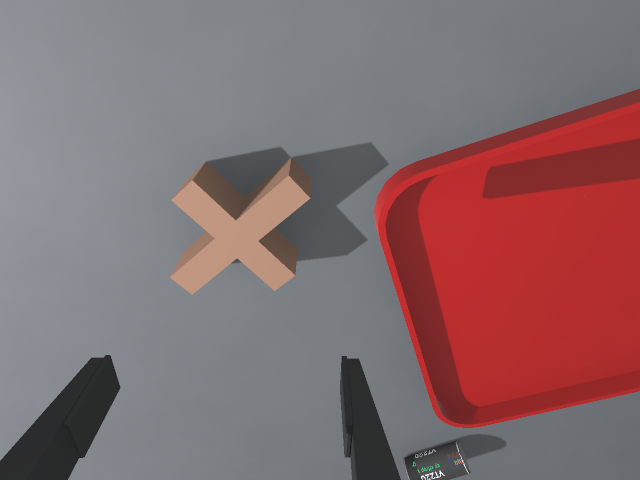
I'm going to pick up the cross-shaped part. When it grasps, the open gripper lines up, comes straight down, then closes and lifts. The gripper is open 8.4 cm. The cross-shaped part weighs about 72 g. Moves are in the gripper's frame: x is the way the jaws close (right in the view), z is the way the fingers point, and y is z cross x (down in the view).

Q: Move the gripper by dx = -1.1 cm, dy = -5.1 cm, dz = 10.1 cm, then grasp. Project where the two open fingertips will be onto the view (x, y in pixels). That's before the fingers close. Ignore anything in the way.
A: (155, 156) and (313, 158)

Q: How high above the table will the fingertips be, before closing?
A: 1.7 cm

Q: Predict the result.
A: A finger catches its edge, and pushes it aside.

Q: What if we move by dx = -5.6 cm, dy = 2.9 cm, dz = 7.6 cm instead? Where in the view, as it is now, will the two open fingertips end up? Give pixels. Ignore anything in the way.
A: (84, 305) and (233, 306)

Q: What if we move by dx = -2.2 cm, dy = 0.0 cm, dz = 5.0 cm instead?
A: (114, 291) and (289, 292)

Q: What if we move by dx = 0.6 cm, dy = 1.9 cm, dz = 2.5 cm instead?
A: (161, 359) and (347, 360)

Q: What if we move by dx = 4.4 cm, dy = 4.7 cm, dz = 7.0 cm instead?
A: (262, 337) and (406, 338)
